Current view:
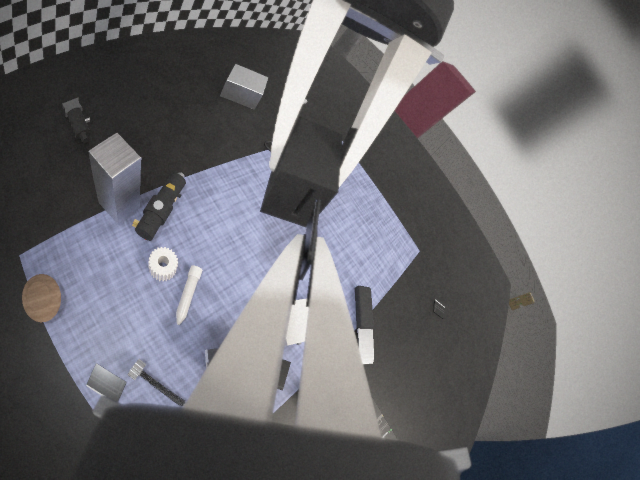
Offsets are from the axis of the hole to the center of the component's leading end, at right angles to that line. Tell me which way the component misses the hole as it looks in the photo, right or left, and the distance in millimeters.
Right, 6.0 millimeters
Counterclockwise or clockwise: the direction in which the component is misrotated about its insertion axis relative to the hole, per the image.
counterclockwise
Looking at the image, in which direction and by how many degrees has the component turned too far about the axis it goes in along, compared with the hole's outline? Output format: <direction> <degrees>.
counterclockwise 12
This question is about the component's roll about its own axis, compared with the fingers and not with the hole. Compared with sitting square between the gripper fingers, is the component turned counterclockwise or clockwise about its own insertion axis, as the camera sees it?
Clockwise
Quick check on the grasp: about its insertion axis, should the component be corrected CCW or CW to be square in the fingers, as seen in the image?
CCW
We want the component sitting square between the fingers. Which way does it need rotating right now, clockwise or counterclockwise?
It needs rotating counterclockwise, by 8°.
